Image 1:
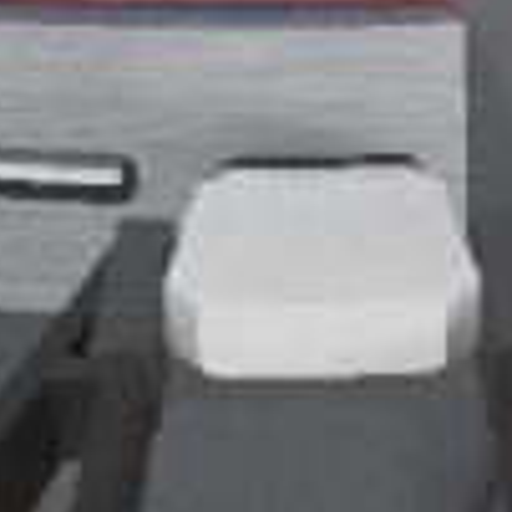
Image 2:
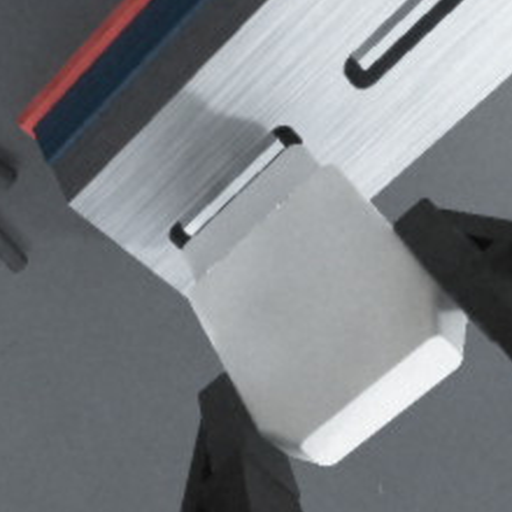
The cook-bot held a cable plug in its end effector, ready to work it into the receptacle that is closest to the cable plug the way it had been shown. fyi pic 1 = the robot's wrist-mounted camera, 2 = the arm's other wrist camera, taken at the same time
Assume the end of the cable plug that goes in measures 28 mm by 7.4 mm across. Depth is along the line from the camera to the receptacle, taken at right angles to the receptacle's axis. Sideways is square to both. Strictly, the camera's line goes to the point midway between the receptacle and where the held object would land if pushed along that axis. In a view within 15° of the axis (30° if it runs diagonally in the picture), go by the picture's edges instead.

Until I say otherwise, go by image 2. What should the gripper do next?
It's lined up and straight, so push it straight in.
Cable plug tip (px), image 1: [320, 192]
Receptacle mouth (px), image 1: [320, 181]
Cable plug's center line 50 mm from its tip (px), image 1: [322, 333]
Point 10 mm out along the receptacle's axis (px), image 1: [321, 202]
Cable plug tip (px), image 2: [247, 208]
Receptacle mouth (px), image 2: [234, 191]
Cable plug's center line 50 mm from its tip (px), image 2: [374, 395]
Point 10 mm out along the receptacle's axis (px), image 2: [254, 220]
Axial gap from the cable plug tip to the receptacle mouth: 0.60 cm
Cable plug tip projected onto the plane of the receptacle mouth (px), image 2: [235, 191]
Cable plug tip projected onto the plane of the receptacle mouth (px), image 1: [320, 181]
